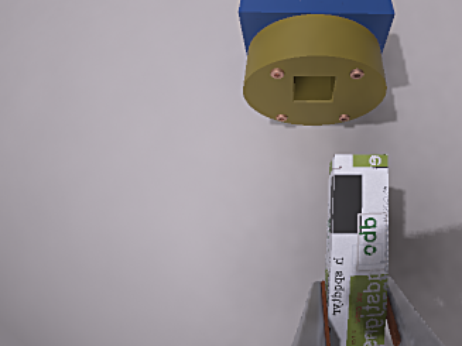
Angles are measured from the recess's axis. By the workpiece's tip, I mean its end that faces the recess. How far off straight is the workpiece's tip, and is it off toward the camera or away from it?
7°, toward the camera
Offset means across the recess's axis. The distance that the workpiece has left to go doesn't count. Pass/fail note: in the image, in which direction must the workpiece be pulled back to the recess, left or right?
Left
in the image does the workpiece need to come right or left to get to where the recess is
left
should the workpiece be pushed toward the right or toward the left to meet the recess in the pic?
toward the left
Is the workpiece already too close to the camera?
Yes
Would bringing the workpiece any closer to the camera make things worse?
Yes
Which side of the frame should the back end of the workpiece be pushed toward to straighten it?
Right
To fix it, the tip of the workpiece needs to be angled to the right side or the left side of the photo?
It needs to be angled to the left side.
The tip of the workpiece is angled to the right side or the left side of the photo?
It is angled to the right side.
